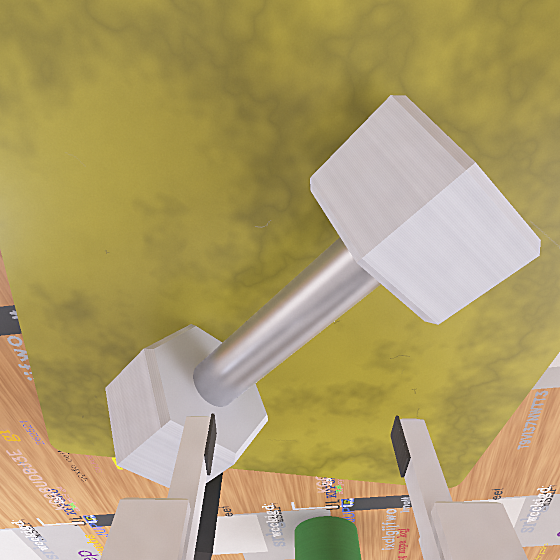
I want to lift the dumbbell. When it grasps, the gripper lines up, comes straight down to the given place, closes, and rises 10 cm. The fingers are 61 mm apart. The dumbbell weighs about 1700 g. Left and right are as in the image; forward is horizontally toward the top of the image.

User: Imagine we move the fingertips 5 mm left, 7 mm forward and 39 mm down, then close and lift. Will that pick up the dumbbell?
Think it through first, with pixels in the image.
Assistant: Open fingertips: (214, 332) and (361, 334)
Their height above the table: 38 mm
Way in: clear.
The fingers overlap it by 6 mm from their tips.
They meet a corner or a slope.
That's too steep for friction to hold.
Answer: No

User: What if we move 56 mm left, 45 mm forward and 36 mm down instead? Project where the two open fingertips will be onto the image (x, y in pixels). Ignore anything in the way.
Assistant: (61, 256) and (232, 258)

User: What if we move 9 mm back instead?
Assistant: (218, 438) and (388, 440)

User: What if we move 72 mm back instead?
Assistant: (230, 525) and (367, 527)

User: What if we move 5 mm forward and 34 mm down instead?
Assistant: (226, 344) and (375, 346)

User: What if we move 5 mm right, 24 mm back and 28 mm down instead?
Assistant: (240, 403) and (381, 405)

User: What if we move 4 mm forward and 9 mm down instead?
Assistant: (218, 394) and (388, 396)

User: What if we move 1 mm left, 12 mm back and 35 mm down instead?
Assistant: (226, 371) and (366, 373)

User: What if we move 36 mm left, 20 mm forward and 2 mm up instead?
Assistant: (92, 386) and (287, 389)
